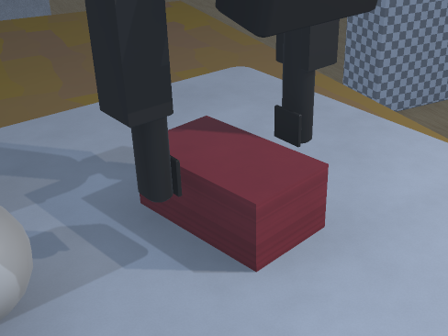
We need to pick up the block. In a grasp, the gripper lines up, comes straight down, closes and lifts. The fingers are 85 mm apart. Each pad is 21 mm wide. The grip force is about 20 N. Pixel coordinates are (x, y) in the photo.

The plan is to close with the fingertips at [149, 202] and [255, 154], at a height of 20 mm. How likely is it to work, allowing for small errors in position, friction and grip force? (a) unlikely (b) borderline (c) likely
c
